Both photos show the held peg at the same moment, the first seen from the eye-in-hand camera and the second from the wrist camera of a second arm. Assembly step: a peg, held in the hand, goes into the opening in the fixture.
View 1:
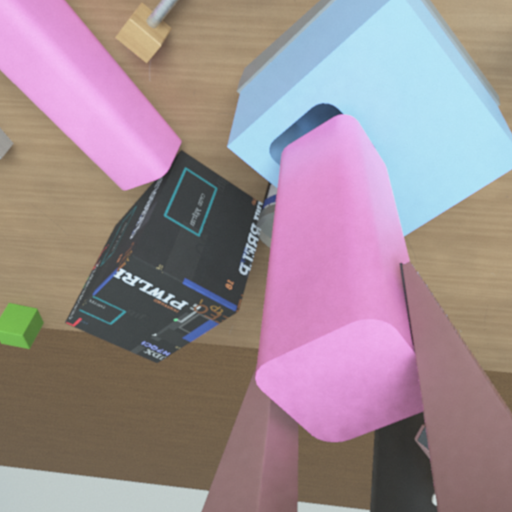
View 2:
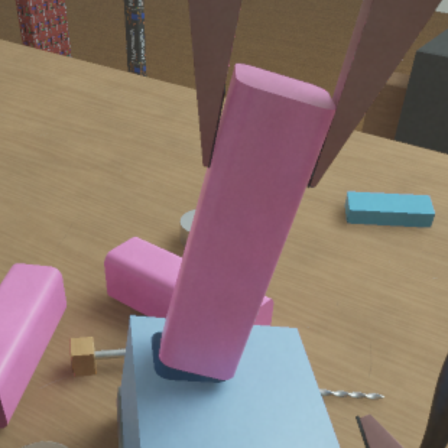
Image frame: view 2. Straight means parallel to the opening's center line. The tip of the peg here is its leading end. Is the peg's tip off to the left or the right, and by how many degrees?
The left, 4°

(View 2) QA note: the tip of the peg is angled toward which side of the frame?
Left

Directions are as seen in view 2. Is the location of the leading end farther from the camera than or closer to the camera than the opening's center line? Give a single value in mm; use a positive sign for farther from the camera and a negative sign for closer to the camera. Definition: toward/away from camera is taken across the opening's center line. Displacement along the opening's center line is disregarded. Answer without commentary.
-4

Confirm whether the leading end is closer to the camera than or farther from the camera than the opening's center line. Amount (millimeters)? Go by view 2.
closer, 4 mm

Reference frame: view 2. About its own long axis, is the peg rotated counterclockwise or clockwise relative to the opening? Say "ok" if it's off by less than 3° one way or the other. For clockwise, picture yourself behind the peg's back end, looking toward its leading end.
clockwise

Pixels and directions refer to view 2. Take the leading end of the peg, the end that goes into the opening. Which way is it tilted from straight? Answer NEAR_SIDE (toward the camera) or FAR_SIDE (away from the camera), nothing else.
NEAR_SIDE

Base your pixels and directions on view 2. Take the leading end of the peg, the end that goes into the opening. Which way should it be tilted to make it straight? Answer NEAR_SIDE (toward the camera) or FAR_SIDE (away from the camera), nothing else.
FAR_SIDE
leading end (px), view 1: (334, 165)
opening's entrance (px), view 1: (322, 152)
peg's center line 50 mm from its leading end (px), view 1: (339, 240)
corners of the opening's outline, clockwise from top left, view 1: (261, 150), (325, 95), (383, 154), (320, 200)
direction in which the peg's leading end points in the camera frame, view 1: [-0.02, -0.60, 0.80]
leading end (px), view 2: (197, 352)
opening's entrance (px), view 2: (189, 356)
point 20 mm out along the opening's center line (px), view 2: (197, 319)
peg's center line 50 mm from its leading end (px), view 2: (232, 245)
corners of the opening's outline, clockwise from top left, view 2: (149, 330), (220, 335), (231, 383), (155, 379)
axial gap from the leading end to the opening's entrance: 6 mm
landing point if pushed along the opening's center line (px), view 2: (195, 363)
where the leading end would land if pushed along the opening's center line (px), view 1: (334, 156)

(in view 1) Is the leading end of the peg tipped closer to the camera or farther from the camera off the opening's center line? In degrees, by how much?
farther, 7°

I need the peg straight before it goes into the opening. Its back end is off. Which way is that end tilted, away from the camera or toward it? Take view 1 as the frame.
Toward the camera.

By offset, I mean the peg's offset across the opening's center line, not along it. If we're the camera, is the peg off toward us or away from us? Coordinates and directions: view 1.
away from us

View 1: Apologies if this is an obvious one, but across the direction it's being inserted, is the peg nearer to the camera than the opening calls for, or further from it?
further
